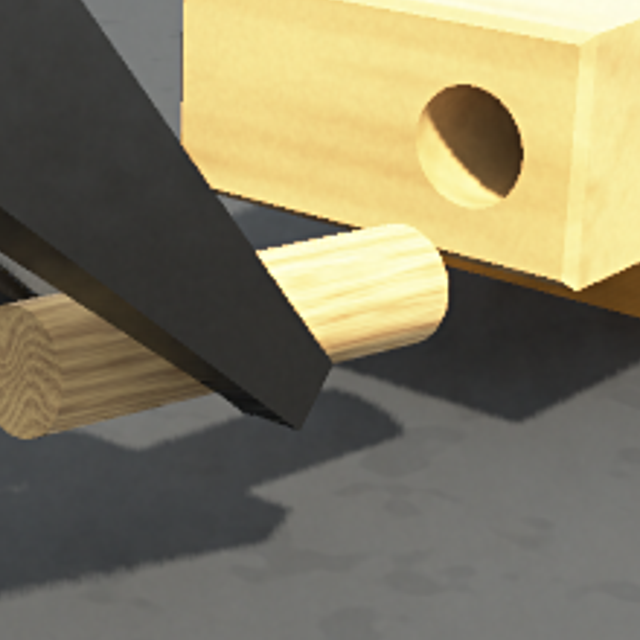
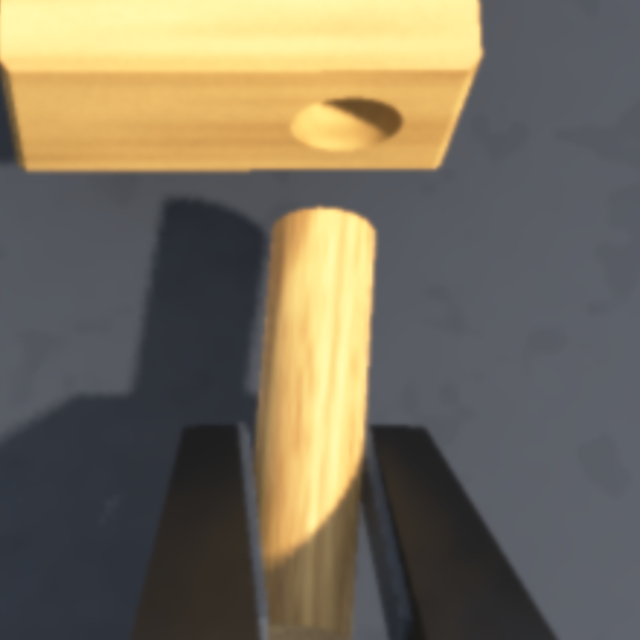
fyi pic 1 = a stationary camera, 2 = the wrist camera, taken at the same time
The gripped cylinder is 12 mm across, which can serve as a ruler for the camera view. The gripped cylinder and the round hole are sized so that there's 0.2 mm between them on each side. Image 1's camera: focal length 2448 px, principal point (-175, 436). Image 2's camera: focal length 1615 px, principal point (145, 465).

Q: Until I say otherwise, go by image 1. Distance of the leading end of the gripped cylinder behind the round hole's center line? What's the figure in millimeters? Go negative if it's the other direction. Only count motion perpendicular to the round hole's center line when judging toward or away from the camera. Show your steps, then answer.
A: Image 1: leading end at (400, 283), round hole at (468, 146)
Image 2: leading end at (323, 234), round hole at (347, 124)
Let g be the gap along the axis, d the offset away from image 1's camera, and s the offset downward in image 1
s ≈ 10.0 mm
In image 1 it looks 10.7 mm out along the axis: 0.61 g + 0.79 d - 0.03 s = 10.7
In image 2 it looks 12.5 mm out along the axis: 0.89 g + 0.18 d + 0.42 s = 12.5
Solving: g = 7.7 mm, d = 8.0 mm
Answer: +8.0
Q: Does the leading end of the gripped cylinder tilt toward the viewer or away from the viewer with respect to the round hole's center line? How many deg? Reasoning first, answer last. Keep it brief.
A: If it were straight, the gripped cylinder would be seen about 40° from end-on
It's seen about 43° from end-on
Its rear end leans 43 - 40 = 3° away from the viewer, so its leading end points toward the viewer
Answer: Toward, 3°
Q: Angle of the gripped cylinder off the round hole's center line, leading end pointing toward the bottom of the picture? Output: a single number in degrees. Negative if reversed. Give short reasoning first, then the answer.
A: Leading end at (400, 283)
30 mm back along its center line: (178, 334)
If it were straight, that would be at (200, 369)
The difference has a component of 40.3 px toward the top of the picture
At about 10.9 px/mm, that's 40.3 / 10.9 = 3.7 mm
Its rear end leans asin(3.7 / 30) = 7° that way, so its leading end points toward the bottom of the picture
Answer: +7
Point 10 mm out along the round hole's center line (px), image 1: (406, 170)
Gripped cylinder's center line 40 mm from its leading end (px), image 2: (301, 556)
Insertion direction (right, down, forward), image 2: [0.00, -0.96, 0.27]
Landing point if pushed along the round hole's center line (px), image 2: (321, 174)
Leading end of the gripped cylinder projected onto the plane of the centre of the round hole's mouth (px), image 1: (447, 263)
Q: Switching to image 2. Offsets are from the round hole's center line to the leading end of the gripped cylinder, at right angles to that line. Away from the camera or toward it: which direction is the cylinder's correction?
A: Toward the camera.
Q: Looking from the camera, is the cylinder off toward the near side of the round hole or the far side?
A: Far side
